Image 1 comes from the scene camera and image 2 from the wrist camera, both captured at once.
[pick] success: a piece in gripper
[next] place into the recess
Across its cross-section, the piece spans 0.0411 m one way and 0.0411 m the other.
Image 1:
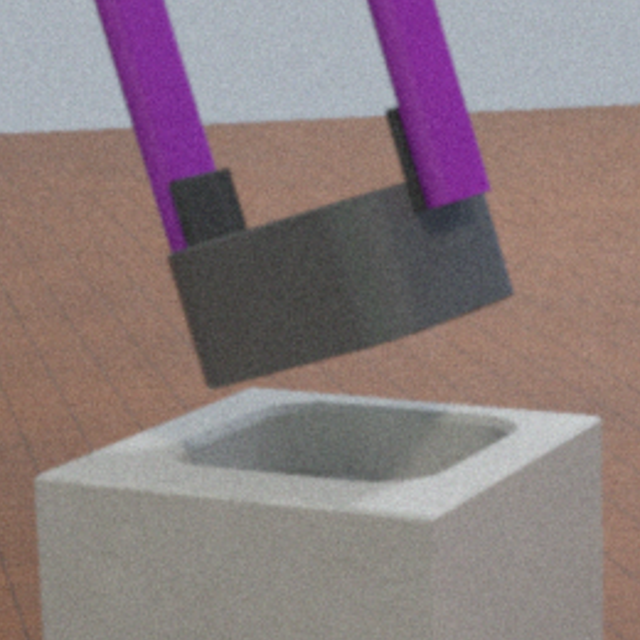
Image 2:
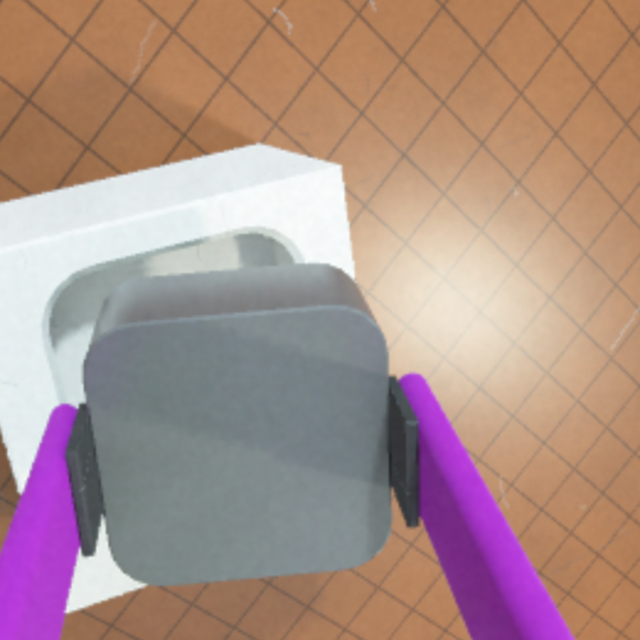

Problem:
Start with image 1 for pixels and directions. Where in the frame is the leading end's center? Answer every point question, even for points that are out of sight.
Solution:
(362, 342)
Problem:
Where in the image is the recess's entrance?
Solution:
(344, 438)
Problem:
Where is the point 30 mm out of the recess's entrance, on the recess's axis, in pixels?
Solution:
(339, 253)
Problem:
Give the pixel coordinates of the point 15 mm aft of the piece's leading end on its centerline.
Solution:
(335, 251)
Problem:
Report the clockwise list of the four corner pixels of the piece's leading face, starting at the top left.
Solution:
(192, 395), (329, 344), (528, 290), (402, 339)
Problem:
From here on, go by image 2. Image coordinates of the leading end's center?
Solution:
(238, 393)
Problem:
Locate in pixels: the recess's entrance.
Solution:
(194, 377)
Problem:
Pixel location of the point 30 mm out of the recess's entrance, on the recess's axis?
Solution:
(254, 440)
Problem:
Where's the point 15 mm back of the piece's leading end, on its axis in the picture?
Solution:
(241, 433)
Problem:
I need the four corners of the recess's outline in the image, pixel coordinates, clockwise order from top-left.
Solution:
(37, 288), (293, 222), (327, 452), (100, 525)
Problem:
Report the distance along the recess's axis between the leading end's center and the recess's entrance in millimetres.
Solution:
15.6 mm
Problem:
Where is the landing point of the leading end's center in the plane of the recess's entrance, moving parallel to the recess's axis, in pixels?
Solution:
(208, 364)
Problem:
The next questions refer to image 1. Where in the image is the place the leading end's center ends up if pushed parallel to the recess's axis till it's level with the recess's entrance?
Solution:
(365, 438)
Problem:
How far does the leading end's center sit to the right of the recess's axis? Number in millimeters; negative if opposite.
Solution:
3.2
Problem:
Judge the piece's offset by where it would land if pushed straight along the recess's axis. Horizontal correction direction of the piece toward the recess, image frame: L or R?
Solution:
L
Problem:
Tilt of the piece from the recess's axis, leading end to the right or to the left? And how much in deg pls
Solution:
right, 15°
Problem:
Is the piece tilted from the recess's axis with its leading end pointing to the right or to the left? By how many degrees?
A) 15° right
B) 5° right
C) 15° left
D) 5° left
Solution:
A
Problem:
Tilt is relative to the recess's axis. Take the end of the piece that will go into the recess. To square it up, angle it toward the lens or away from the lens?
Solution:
Away from the lens
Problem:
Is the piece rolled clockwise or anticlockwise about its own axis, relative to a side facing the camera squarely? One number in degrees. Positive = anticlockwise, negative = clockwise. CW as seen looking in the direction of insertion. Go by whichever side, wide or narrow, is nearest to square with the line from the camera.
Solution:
-34
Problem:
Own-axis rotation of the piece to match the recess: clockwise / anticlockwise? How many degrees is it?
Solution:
anticlockwise, 5°
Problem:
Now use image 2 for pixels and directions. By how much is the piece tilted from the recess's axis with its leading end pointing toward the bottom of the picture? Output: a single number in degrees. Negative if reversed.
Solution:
-3
